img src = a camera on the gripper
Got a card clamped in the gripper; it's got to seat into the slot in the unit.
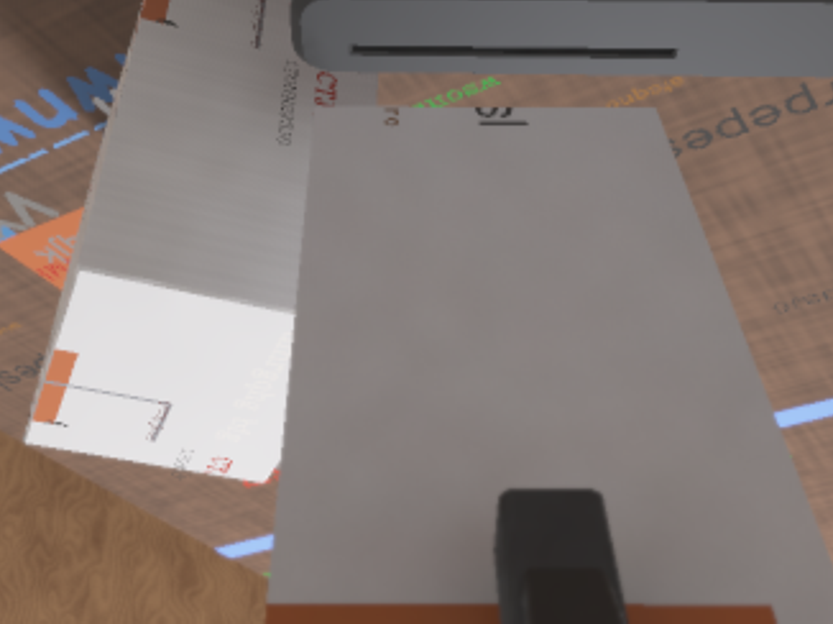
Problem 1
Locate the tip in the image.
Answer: (485,108)
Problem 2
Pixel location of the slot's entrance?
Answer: (512,52)
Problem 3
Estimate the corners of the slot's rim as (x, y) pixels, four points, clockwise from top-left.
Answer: (357,47), (669,50), (668,56), (357,53)
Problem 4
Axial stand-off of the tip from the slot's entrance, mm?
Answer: 14.2 mm
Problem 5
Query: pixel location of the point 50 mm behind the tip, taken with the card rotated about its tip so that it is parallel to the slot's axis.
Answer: (507,408)
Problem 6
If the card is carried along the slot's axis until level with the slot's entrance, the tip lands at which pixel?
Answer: (480,45)
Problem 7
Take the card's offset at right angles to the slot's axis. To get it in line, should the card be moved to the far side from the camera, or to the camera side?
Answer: To the far side from the camera, 2.3 mm.
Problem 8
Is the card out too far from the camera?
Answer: No
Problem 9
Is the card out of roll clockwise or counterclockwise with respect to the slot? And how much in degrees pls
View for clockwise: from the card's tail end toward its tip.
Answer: 0.0 degrees
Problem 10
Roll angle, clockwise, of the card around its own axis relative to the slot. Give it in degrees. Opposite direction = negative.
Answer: 0.0
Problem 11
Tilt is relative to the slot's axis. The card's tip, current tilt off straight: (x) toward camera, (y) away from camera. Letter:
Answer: y
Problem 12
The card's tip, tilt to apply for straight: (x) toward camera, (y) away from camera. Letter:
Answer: x
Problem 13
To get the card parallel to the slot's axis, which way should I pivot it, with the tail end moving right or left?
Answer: left
